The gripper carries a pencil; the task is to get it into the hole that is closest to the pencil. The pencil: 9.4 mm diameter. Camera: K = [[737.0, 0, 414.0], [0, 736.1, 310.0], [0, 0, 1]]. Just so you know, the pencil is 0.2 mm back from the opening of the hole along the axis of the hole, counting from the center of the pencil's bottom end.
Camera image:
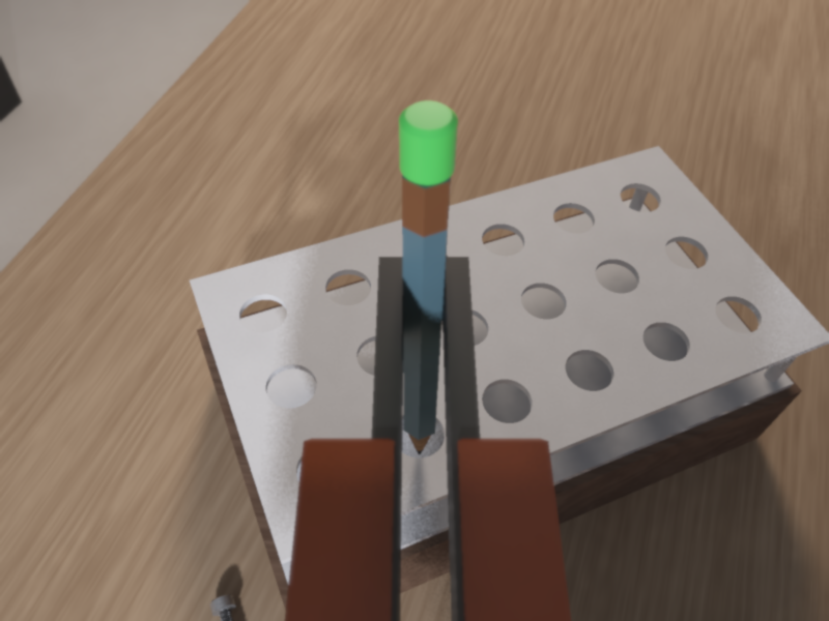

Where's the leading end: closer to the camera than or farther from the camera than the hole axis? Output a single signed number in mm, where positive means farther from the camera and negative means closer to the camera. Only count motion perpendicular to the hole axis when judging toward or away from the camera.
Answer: -6.0
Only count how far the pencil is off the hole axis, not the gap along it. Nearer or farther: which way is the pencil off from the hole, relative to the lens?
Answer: Nearer
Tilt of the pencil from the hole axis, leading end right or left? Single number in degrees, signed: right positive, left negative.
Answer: 2
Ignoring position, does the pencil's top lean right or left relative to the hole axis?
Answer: Left
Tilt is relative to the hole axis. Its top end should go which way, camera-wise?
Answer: Toward the camera.
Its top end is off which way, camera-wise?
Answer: Away from the camera.
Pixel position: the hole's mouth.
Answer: [418, 433]
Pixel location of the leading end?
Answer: [419, 453]
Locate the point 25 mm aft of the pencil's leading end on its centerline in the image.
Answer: [420, 406]
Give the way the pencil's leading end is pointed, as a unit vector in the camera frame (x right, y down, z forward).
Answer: [-0.01, 0.62, 0.78]
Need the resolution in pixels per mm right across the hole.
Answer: 3.5
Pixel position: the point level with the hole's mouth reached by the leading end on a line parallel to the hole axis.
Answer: [419, 453]
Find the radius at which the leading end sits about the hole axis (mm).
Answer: 6.1
